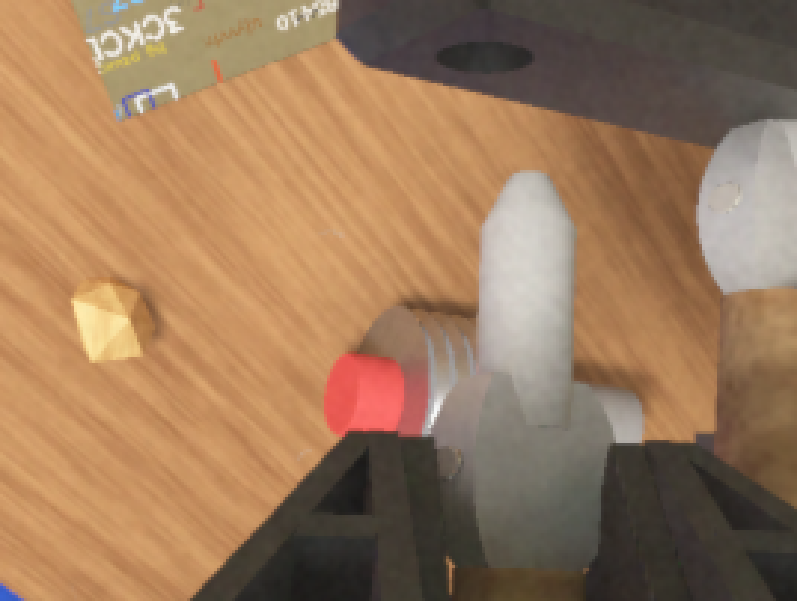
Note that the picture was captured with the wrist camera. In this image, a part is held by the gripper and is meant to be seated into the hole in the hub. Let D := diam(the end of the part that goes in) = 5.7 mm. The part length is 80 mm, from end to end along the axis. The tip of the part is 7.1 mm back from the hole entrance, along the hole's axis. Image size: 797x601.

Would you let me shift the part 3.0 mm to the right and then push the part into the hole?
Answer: Not yet. That move goes the wrong way. Shift the part 3.0 mm to the left. Then slide it straight in.
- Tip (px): [529, 176]
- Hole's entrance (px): [485, 58]
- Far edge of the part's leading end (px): [529, 182]
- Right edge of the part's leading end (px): [549, 176]
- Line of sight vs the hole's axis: 71.7 deg
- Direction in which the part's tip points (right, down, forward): [0.04, -1.00, 0.07]
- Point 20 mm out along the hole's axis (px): [468, 385]
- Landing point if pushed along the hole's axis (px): [535, 60]
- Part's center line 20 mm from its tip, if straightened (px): [513, 506]
